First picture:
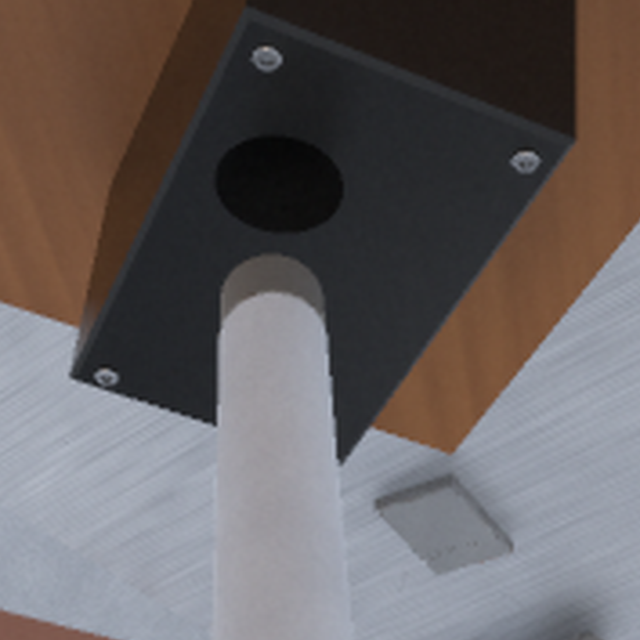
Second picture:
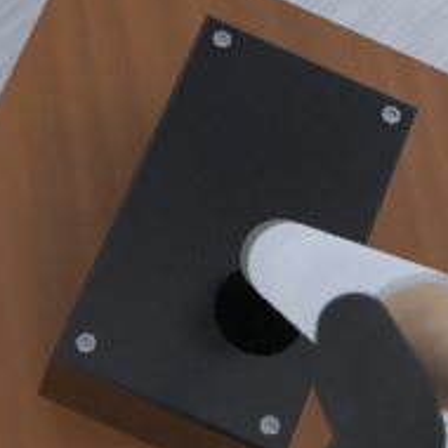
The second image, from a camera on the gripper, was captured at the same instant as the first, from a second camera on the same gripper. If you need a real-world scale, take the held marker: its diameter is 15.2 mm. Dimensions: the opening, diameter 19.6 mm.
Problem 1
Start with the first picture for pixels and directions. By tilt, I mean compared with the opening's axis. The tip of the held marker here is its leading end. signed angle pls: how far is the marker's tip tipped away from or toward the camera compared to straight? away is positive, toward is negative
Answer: +21°

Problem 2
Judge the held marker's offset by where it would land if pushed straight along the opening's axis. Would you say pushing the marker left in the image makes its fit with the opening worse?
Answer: No

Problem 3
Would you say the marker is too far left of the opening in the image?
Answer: No

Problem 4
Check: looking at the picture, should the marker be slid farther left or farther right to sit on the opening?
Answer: Farther left

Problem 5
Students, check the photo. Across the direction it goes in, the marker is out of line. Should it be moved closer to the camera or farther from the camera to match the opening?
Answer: Closer

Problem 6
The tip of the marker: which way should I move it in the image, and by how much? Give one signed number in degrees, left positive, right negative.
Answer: -4°

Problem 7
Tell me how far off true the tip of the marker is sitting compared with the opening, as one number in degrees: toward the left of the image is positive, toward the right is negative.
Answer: 4°

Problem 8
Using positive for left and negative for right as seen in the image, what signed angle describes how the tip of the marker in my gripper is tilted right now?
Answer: 4°
